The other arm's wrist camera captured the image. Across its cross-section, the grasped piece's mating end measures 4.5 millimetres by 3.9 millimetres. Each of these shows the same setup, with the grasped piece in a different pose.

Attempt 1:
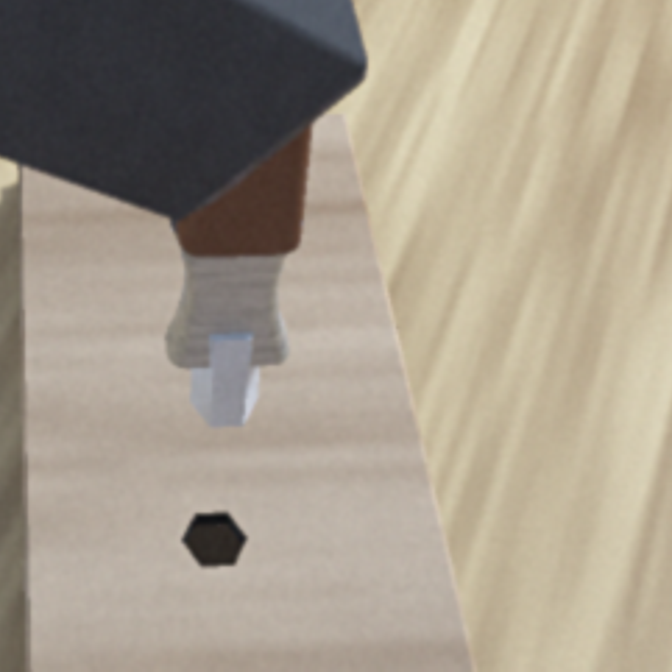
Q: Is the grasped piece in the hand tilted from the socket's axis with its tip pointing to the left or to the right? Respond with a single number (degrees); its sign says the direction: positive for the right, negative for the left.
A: 0

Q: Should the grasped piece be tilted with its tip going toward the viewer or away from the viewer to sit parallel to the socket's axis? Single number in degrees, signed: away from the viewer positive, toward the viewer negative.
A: 0

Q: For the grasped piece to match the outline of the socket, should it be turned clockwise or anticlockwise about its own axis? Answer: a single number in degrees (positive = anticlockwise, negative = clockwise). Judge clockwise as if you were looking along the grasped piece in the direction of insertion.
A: 0

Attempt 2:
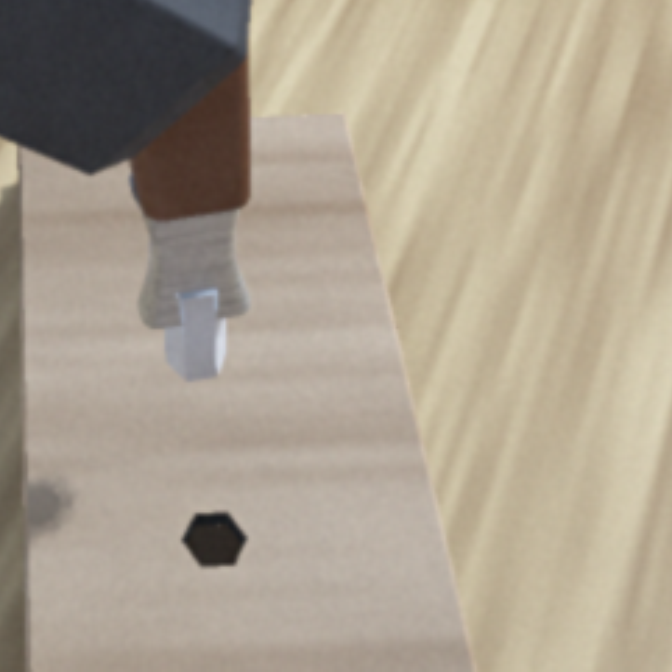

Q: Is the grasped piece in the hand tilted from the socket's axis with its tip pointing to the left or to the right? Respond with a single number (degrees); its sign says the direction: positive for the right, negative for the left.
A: 3

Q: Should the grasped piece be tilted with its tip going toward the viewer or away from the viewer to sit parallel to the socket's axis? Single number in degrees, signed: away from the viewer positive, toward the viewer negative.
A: 1

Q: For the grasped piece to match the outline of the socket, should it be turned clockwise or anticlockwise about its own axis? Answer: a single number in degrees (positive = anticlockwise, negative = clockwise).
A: -7
